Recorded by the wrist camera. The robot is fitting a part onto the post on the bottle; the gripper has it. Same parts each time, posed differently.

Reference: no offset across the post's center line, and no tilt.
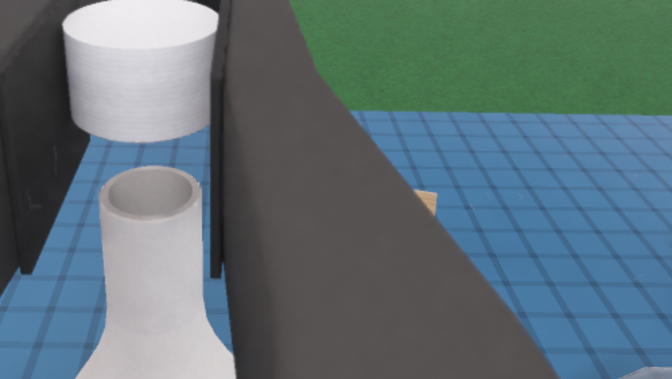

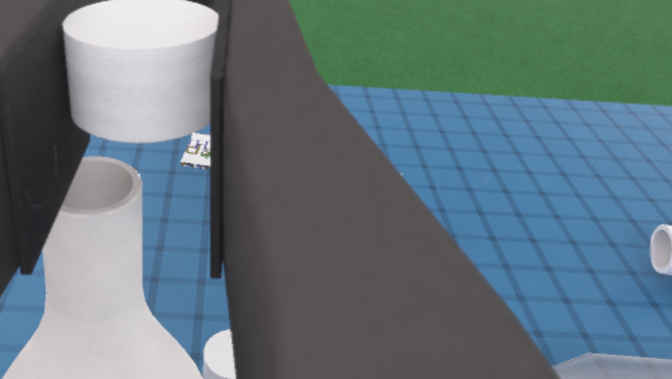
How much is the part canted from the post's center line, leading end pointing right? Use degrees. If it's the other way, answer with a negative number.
2
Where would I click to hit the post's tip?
(90, 183)
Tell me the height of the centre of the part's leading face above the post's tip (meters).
0.0117 m

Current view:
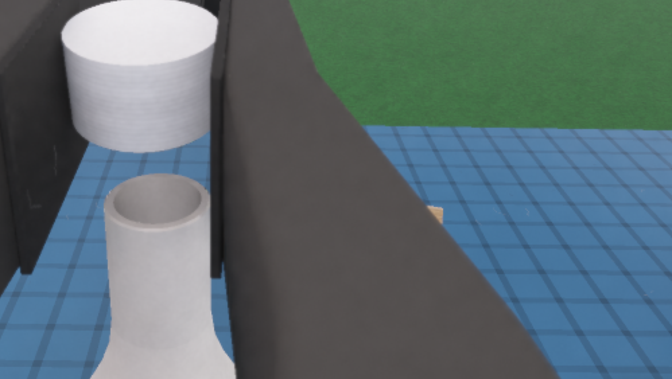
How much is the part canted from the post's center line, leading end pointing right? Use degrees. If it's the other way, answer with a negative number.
1
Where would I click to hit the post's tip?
(157, 199)
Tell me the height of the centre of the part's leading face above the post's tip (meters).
0.0102 m

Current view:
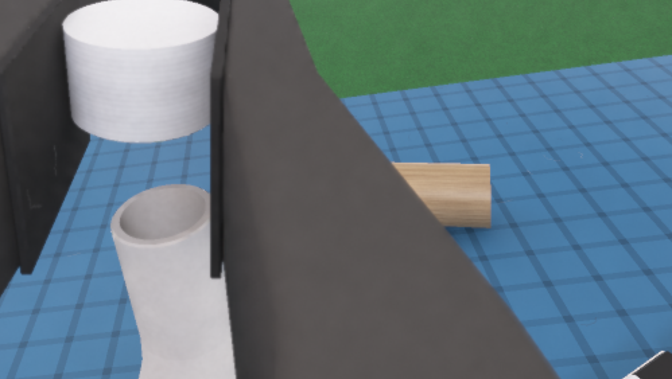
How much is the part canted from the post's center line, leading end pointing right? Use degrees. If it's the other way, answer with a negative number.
-9
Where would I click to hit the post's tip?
(162, 212)
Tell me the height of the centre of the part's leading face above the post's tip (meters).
0.0123 m

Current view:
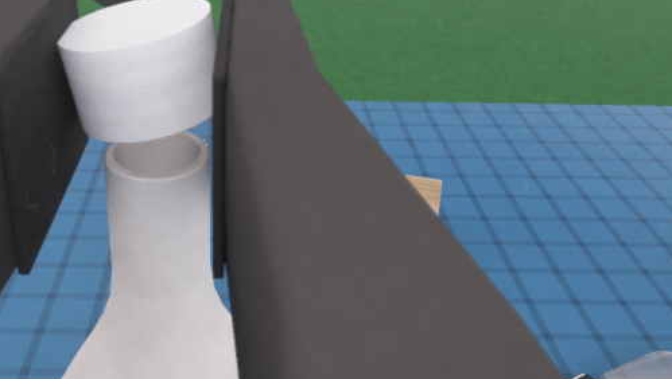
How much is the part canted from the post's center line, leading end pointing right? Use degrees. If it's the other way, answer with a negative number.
11
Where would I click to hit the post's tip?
(157, 151)
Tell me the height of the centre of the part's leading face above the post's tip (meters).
0.0060 m
